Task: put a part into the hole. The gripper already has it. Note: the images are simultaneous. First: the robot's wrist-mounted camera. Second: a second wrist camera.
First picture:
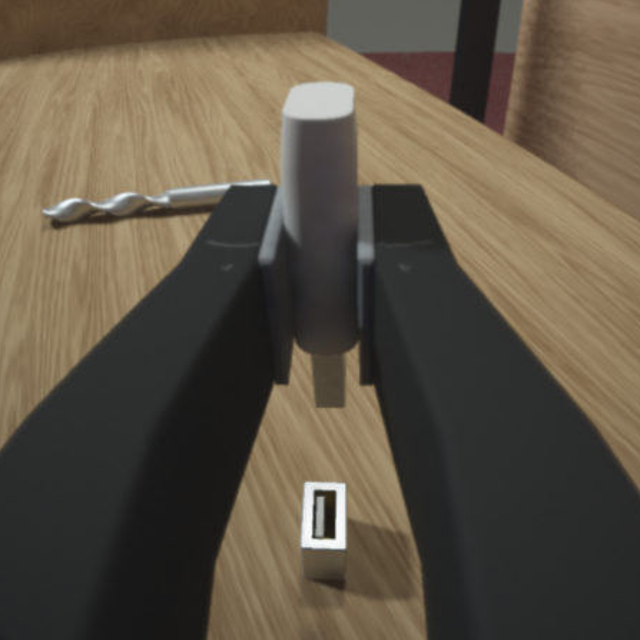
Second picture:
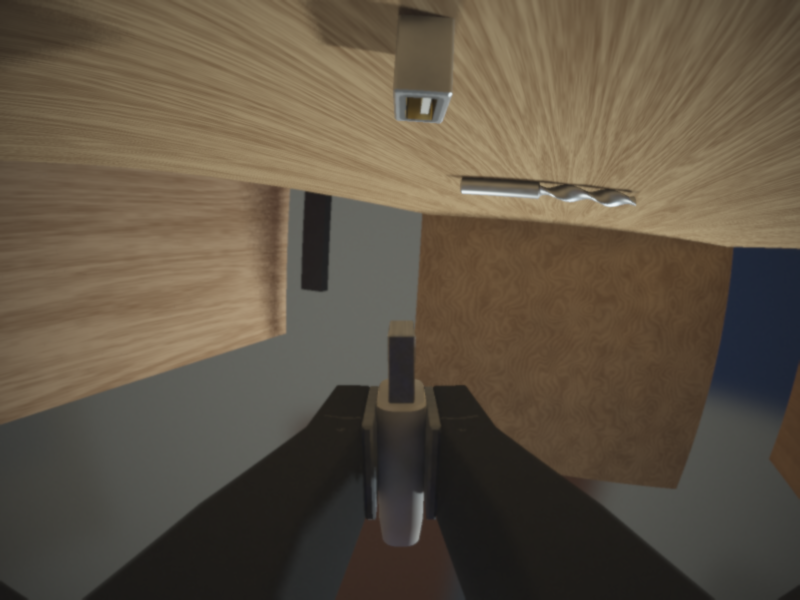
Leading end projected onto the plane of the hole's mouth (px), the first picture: [329, 510]
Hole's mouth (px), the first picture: [324, 514]
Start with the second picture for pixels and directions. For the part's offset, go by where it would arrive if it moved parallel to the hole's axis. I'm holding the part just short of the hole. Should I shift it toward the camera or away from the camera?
I should shift it toward the camera.
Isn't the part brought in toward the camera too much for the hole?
No
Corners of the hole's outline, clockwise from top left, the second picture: [406, 96], [437, 98], [432, 120], [405, 118]
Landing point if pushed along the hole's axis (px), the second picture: [414, 110]
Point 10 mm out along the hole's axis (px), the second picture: [417, 165]
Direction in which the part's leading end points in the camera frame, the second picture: [0.00, -0.99, -0.15]
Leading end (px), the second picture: [401, 327]
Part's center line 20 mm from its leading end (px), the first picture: [325, 274]
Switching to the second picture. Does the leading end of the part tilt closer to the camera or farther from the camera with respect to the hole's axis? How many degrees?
1° farther
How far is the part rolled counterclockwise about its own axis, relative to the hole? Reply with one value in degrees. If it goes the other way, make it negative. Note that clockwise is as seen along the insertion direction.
0
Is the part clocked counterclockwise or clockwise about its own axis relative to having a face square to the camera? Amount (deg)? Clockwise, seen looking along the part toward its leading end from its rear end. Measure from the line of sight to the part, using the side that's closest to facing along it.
0°
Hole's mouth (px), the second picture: [420, 109]
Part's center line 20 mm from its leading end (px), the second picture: [401, 429]
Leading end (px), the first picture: [331, 380]
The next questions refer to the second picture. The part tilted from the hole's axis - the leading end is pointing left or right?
Left
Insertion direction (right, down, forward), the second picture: [0.06, -0.98, -0.17]
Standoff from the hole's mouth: 38 mm
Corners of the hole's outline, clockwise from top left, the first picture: [313, 489], [337, 490], [336, 540], [310, 539]
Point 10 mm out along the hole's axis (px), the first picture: [324, 487]
